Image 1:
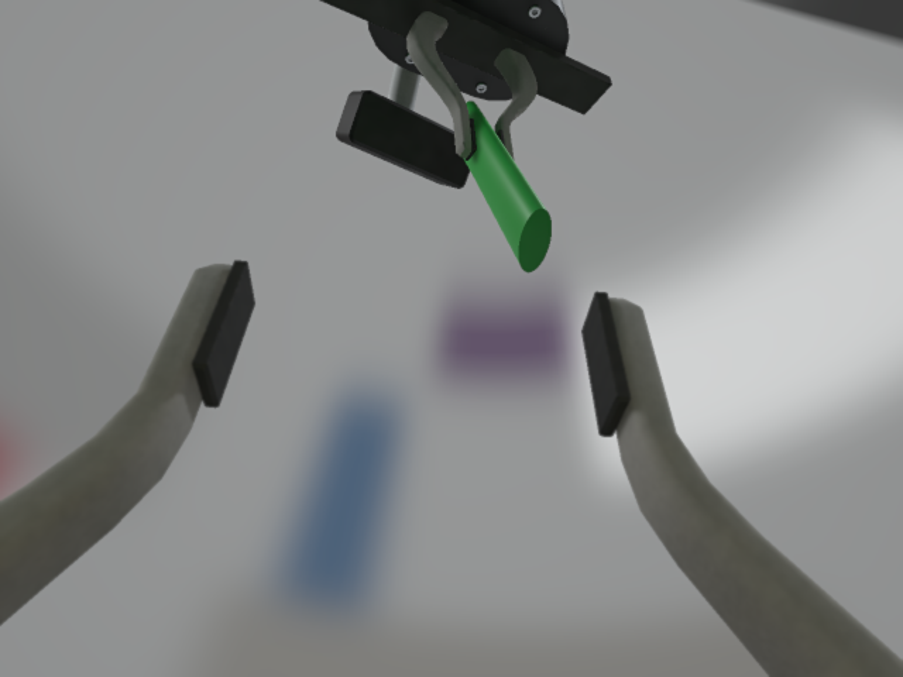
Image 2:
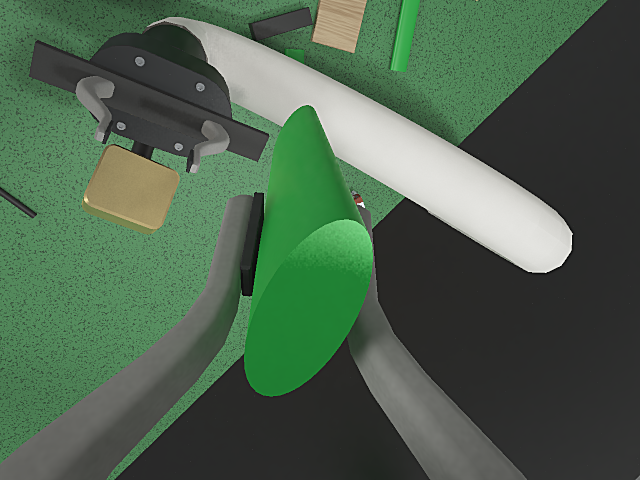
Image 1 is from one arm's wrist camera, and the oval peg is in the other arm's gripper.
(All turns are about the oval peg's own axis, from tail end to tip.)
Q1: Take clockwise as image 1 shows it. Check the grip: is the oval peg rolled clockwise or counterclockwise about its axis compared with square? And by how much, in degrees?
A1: Counterclockwise, 20°
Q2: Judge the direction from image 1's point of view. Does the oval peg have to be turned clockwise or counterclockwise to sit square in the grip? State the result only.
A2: Clockwise
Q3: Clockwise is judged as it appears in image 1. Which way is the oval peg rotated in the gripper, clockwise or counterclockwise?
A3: Counterclockwise
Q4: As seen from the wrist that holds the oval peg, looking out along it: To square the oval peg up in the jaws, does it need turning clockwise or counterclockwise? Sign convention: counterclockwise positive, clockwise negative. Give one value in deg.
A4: +20
